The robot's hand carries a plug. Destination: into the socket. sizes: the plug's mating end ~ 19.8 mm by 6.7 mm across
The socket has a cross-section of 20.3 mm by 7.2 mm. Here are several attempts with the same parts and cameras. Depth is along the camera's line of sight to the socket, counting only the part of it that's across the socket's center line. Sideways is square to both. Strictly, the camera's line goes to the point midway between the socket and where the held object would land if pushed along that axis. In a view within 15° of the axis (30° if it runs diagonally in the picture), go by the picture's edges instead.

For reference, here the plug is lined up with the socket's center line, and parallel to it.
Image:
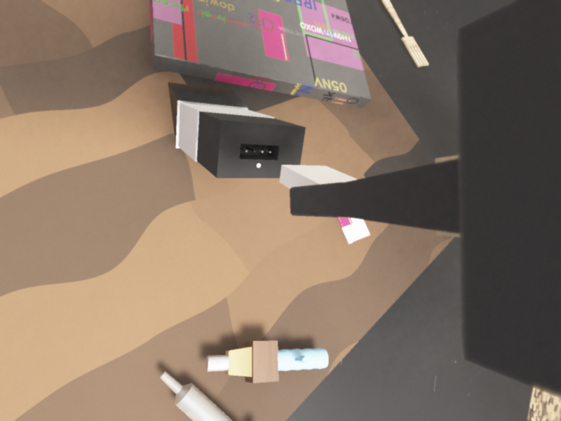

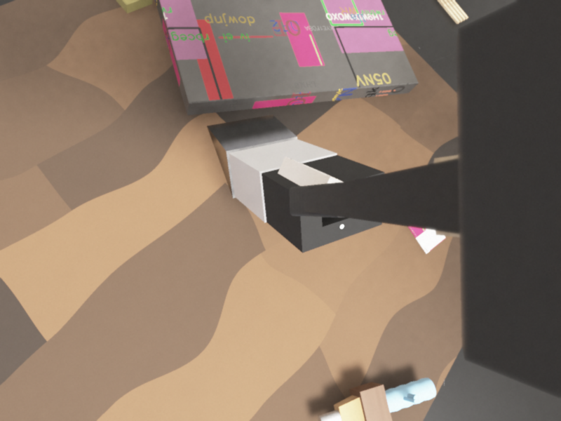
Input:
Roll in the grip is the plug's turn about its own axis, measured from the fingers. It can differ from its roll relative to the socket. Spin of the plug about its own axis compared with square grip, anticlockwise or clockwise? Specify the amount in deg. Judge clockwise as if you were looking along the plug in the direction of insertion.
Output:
Clockwise, 18°
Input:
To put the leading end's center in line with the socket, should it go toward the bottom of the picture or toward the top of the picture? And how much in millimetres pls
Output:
Down, 7 mm
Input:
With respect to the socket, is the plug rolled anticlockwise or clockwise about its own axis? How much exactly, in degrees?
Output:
Clockwise, 31°
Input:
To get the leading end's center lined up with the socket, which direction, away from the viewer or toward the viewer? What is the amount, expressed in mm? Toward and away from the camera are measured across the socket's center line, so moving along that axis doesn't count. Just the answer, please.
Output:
Away, 29 mm
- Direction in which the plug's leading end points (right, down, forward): [-0.48, -0.35, 0.80]
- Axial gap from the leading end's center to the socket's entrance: 0 mm

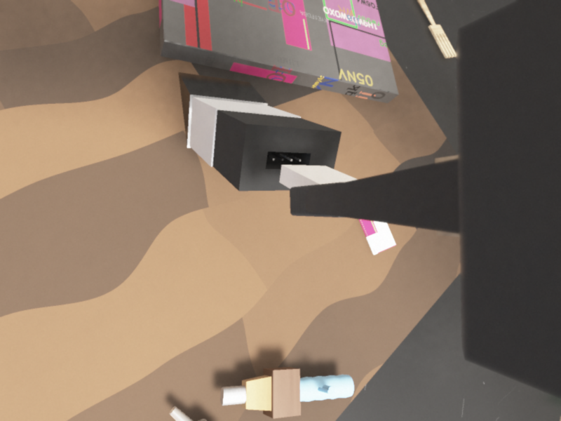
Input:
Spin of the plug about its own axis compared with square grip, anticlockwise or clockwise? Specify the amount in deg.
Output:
0°
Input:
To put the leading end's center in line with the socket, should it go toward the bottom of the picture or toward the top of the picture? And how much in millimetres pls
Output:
Up, 2 mm
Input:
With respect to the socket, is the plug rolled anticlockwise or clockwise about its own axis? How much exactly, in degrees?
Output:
0°
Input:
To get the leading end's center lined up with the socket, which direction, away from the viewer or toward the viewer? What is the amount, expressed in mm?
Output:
Toward, 1 mm
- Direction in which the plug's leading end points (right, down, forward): [-0.46, -0.34, 0.82]
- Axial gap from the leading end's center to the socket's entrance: 12 mm

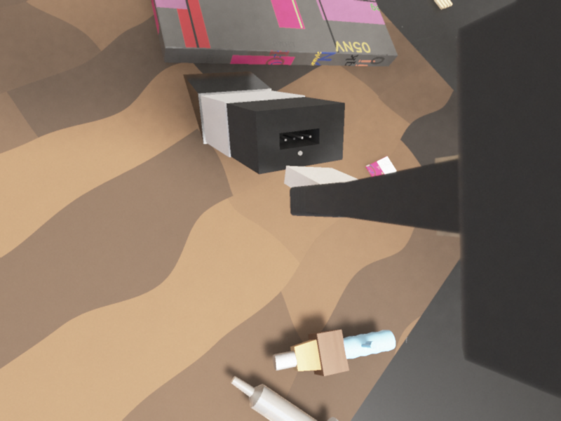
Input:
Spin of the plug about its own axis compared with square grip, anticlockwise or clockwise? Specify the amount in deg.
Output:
0°
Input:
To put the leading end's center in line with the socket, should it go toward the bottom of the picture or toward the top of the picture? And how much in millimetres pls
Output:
Up, 12 mm
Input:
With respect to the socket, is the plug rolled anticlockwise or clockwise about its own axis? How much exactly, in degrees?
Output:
Clockwise, 10°
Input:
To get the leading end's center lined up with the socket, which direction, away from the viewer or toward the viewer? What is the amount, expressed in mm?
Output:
Away, 4 mm
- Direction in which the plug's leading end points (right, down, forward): [-0.38, -0.32, 0.87]
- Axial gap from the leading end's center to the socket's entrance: 22 mm
